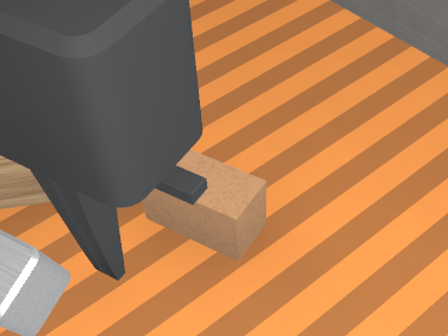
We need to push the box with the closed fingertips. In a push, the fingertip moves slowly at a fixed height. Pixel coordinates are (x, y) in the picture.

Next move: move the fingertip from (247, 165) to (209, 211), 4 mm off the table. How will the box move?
It slides along with almost no turn.
